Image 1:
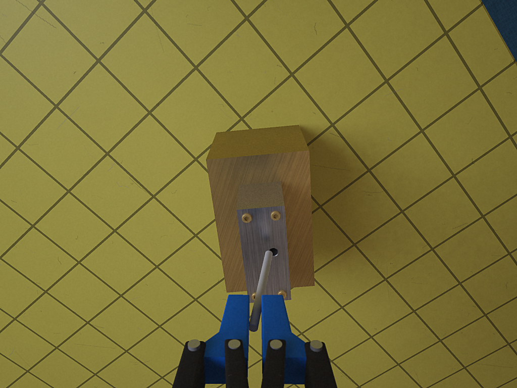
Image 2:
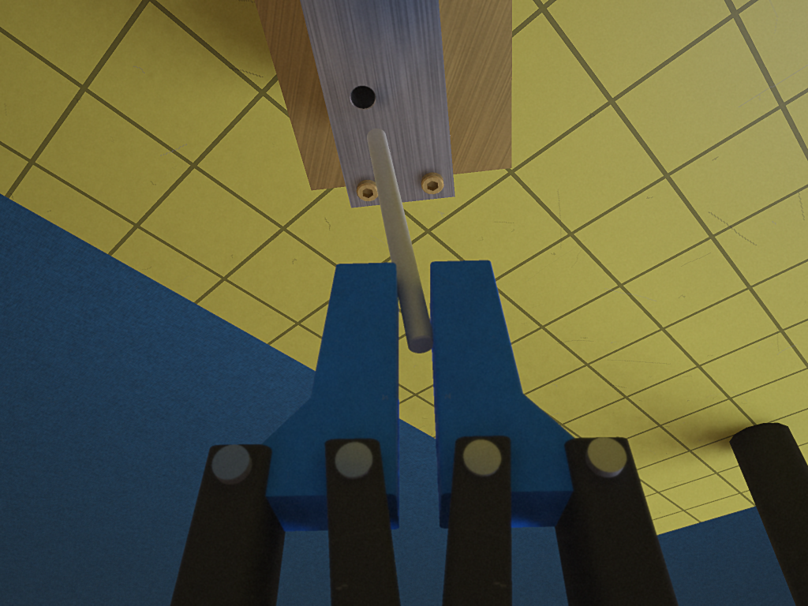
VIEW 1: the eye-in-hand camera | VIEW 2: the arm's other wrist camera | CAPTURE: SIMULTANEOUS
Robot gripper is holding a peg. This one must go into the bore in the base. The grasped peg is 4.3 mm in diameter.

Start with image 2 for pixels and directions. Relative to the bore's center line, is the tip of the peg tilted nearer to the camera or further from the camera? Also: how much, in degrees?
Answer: 1 degree further
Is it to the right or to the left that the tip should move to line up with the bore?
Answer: left
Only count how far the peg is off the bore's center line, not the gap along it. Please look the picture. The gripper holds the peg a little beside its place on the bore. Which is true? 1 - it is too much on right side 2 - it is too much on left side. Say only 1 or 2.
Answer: 1
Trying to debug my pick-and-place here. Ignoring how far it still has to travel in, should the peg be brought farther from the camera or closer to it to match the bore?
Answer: Closer
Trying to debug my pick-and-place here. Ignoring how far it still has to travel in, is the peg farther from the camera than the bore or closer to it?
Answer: Farther
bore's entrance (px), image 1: (273, 252)
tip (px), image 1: (269, 253)
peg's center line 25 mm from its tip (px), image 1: (263, 279)
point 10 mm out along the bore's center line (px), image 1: (274, 261)
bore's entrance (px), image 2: (362, 98)
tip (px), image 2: (376, 136)
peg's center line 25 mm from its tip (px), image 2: (391, 204)
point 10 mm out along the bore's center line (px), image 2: (361, 121)
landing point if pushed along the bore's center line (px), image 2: (377, 116)
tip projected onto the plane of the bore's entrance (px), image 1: (268, 245)
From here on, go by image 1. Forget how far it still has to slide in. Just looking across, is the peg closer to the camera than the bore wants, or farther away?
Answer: closer
